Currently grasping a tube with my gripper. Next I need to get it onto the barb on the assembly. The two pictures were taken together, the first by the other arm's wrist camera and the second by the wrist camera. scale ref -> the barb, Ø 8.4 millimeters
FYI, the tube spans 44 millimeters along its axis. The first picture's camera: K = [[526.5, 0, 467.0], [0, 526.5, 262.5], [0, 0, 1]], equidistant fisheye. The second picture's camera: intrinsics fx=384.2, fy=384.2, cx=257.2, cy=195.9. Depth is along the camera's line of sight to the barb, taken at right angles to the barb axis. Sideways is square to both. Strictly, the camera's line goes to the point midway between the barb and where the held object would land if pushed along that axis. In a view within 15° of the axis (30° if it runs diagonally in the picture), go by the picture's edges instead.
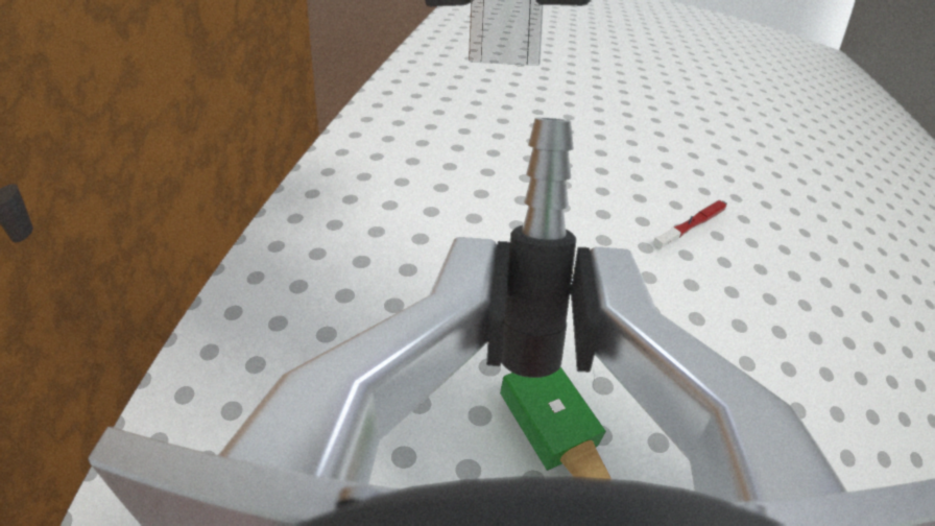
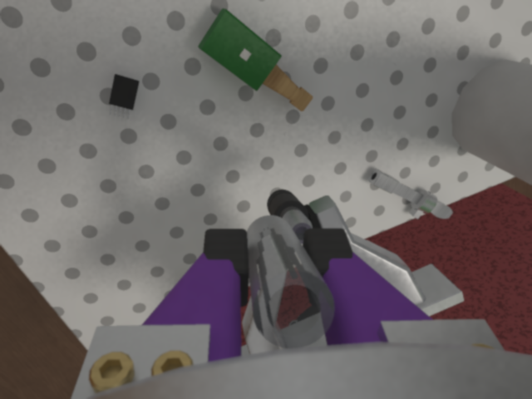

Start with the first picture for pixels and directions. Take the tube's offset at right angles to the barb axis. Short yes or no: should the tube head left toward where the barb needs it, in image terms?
No

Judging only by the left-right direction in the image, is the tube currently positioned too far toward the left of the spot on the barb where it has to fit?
Yes

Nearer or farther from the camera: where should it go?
nearer

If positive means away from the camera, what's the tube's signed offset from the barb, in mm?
+5 mm
